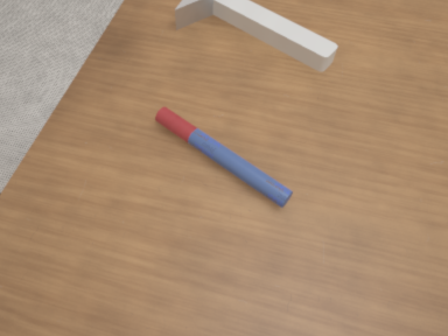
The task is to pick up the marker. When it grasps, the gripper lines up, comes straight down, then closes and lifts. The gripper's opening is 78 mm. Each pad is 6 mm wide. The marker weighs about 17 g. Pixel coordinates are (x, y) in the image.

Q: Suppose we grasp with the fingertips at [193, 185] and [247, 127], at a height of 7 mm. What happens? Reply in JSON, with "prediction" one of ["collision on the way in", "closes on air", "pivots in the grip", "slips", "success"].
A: {"prediction": "success"}
